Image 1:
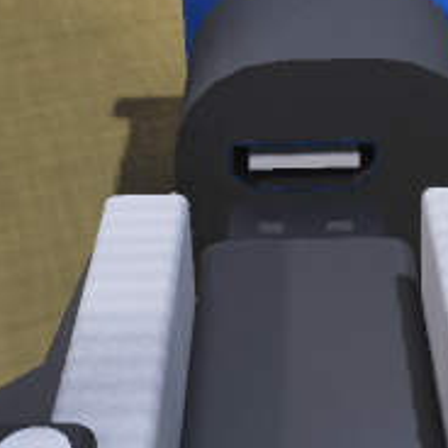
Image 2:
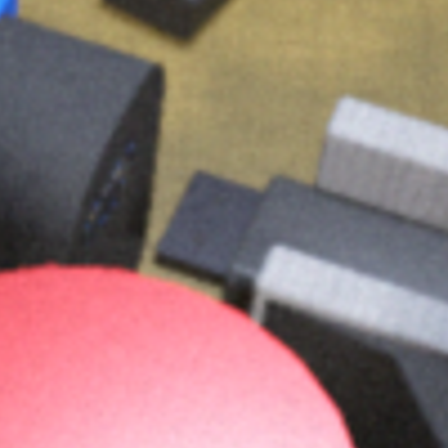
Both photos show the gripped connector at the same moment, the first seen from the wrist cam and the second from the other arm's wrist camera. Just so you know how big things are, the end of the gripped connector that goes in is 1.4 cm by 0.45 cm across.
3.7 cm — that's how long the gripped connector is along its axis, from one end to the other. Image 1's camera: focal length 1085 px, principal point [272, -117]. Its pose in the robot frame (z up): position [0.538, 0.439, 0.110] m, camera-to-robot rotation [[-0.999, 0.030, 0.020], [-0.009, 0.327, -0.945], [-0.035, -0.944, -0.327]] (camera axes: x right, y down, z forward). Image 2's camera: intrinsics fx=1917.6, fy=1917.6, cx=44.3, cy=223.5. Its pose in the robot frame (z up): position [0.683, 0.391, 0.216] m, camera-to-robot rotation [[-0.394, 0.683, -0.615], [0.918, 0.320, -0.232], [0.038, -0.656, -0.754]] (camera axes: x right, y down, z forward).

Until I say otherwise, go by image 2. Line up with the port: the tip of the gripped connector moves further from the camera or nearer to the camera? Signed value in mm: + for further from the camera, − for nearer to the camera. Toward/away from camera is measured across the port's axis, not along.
-0.1

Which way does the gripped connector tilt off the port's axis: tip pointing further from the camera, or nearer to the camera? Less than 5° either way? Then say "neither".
neither

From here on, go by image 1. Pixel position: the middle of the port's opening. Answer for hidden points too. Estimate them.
[304, 166]

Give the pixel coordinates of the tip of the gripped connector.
[305, 218]

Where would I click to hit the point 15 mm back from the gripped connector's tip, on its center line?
[309, 332]

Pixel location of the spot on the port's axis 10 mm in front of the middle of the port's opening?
[306, 228]

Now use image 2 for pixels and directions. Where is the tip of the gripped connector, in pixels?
[173, 221]

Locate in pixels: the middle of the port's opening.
[108, 197]

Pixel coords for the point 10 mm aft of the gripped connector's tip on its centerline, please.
[253, 248]

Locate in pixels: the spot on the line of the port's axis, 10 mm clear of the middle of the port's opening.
[187, 224]

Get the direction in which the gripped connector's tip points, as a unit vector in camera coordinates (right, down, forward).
[-0.92, -0.32, 0.23]

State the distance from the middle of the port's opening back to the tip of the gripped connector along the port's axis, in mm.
8.2

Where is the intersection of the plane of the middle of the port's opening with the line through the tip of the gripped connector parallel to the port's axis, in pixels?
[108, 198]

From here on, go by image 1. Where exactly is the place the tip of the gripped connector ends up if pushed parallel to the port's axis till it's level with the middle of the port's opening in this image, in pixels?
[303, 168]
